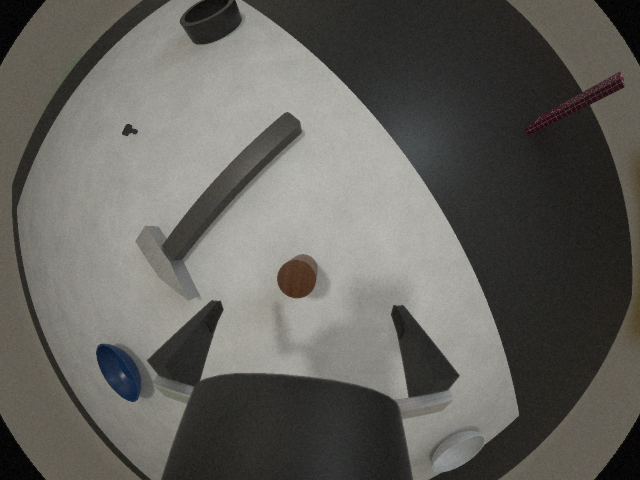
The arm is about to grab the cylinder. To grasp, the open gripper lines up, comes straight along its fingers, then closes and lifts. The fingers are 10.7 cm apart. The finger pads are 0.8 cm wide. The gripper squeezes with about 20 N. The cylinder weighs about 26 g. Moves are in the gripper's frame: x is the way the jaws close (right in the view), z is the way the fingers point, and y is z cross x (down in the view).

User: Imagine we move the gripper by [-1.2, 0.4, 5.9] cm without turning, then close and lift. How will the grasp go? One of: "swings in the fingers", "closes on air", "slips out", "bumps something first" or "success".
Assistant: success

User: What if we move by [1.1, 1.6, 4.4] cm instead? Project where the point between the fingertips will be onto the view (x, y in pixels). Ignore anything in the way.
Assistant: [323, 287]

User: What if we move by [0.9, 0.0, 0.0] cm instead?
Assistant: [319, 310]

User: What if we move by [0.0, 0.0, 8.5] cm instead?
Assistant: [311, 246]

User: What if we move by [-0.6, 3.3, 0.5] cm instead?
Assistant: [299, 338]
